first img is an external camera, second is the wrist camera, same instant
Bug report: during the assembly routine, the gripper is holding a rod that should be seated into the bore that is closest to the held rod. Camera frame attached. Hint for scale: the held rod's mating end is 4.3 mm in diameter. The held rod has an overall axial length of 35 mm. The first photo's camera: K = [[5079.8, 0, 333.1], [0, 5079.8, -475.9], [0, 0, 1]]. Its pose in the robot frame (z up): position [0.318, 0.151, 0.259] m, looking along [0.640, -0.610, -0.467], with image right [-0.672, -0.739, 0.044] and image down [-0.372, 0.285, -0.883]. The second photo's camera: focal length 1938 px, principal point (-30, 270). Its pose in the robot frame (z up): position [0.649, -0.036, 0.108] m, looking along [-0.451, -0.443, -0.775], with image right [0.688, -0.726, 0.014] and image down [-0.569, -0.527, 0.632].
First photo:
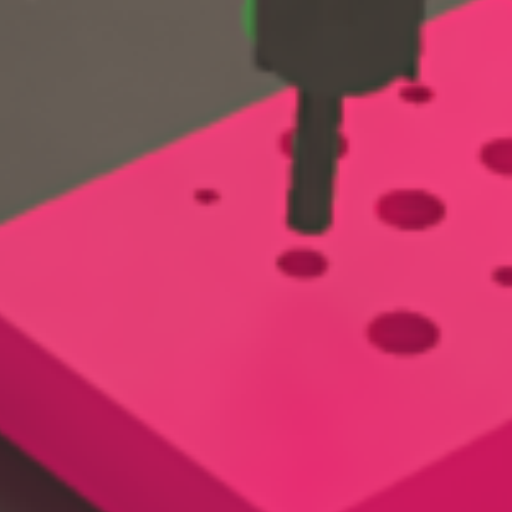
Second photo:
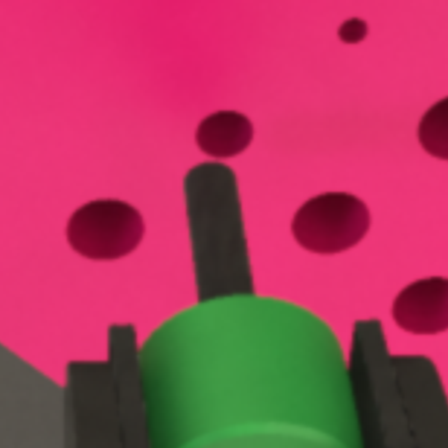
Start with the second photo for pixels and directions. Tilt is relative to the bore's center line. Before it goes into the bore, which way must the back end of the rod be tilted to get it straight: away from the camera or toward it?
The back end must be tilted 2° toward the camera.
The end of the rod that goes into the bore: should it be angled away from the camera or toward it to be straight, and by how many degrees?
Away from the camera, 2°
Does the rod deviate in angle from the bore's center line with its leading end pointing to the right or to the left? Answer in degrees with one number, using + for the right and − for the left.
+1
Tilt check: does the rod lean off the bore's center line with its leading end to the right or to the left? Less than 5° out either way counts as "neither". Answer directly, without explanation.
neither
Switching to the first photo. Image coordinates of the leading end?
(308, 221)
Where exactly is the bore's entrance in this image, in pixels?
(303, 263)
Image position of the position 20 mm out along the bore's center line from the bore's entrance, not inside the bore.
(312, 85)
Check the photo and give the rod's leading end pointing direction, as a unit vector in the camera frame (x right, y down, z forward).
[-0.08, 0.87, 0.48]
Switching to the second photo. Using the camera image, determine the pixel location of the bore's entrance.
(224, 134)
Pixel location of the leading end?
(209, 182)
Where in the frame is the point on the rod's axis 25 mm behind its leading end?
(242, 403)
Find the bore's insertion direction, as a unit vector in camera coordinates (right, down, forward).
[-0.01, -0.63, 0.77]
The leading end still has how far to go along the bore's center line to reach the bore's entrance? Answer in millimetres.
6.1 mm
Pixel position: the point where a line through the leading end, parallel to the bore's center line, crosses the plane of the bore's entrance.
(201, 138)
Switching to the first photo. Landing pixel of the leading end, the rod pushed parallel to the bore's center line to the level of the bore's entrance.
(305, 275)
